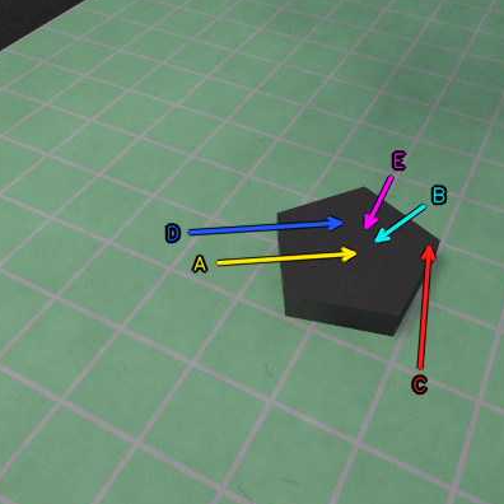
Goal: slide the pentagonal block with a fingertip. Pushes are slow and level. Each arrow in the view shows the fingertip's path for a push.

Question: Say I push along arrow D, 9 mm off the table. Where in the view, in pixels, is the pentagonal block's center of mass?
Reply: (351, 257)

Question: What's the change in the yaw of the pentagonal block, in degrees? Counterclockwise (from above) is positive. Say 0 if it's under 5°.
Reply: -33
